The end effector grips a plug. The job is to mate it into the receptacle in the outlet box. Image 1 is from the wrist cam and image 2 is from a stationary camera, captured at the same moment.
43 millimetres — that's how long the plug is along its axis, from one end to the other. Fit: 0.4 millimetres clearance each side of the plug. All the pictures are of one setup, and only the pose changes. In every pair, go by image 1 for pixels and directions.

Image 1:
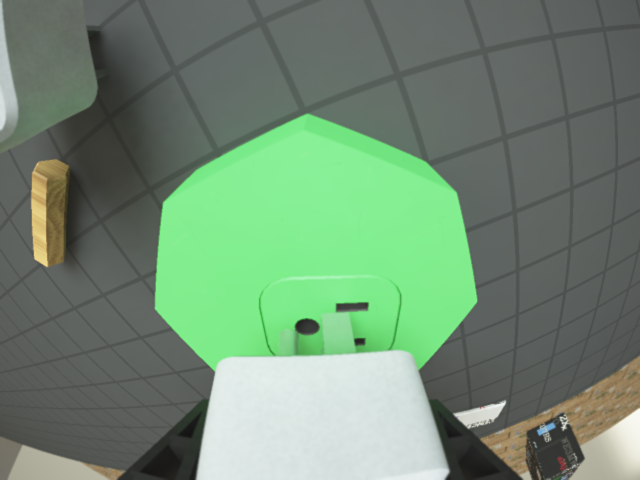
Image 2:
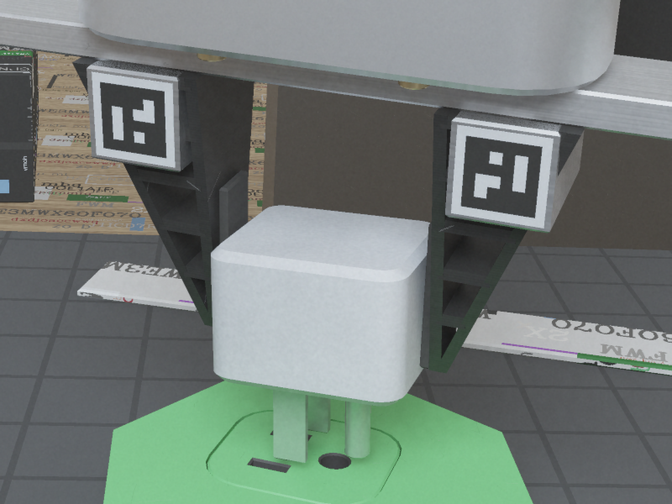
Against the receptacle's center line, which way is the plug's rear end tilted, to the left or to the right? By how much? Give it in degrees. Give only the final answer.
Right, 3°

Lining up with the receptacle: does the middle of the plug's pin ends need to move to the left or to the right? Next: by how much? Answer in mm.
Right, 4 mm

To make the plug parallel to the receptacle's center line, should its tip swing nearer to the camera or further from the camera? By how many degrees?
0°

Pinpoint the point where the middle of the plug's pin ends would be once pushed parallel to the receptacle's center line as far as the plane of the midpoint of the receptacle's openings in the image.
(313, 326)

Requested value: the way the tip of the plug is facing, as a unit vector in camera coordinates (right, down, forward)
[-0.05, -0.51, 0.86]

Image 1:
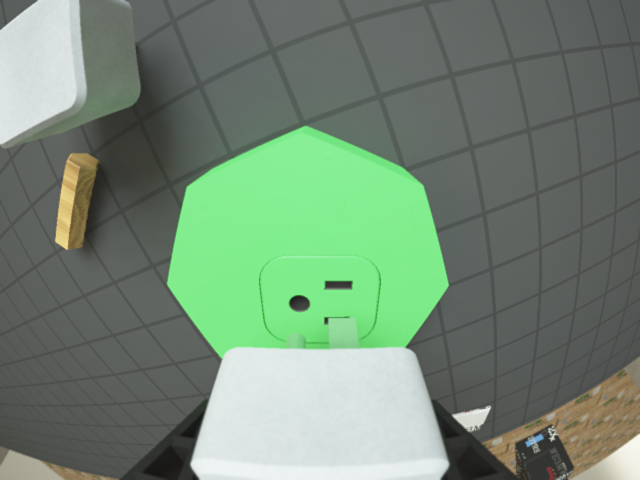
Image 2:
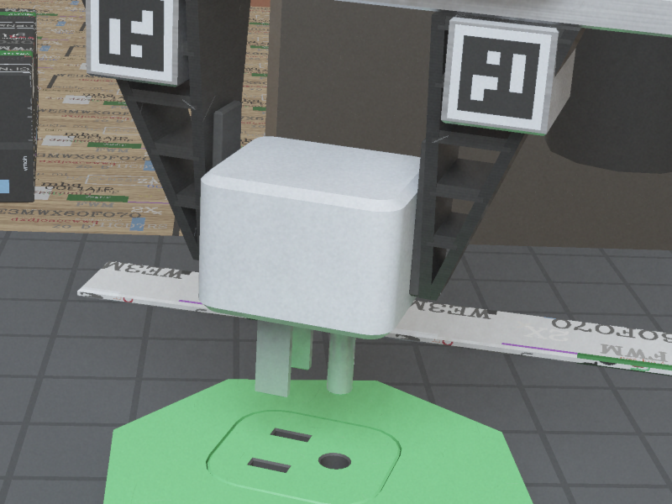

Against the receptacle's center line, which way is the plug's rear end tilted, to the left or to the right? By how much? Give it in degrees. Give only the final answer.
0°

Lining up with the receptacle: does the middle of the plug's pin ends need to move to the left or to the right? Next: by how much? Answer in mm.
0 mm

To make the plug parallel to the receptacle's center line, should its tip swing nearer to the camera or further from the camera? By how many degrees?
0°

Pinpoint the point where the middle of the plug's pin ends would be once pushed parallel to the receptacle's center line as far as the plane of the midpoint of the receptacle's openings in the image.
(319, 303)

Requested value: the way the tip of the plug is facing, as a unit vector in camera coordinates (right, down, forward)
[0.00, -0.42, 0.91]

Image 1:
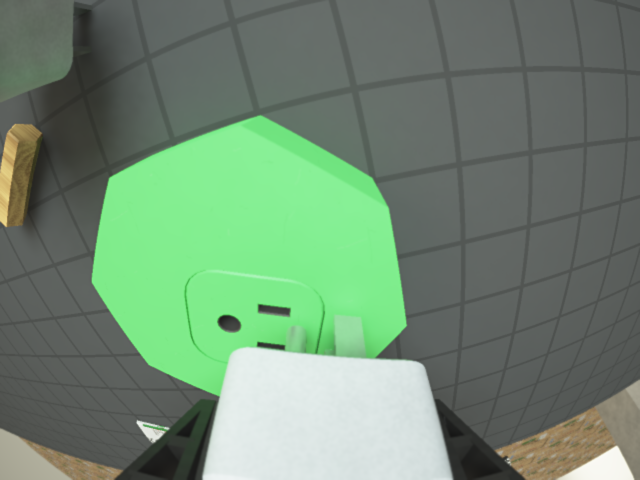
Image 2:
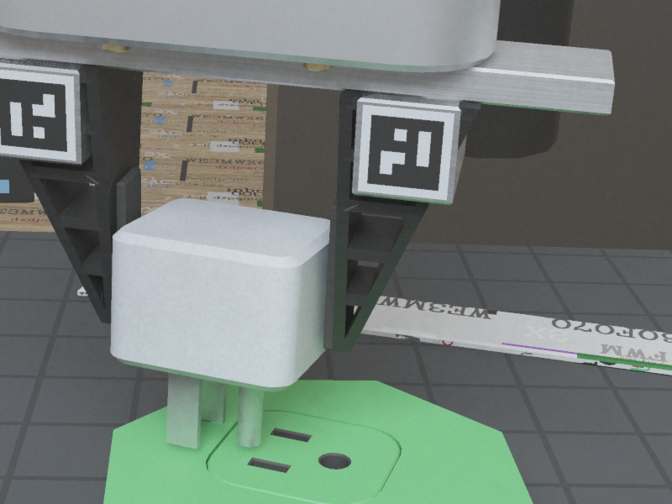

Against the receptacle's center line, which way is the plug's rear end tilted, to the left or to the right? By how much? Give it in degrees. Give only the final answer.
Right, 1°

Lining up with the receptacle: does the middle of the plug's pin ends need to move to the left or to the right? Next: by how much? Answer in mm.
Left, 17 mm

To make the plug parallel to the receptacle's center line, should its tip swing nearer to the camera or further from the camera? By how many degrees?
Further, 4°

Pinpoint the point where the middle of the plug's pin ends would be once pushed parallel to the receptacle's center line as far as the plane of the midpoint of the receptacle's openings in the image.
(320, 331)

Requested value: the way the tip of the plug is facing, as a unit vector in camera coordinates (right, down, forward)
[0.00, -0.51, 0.86]
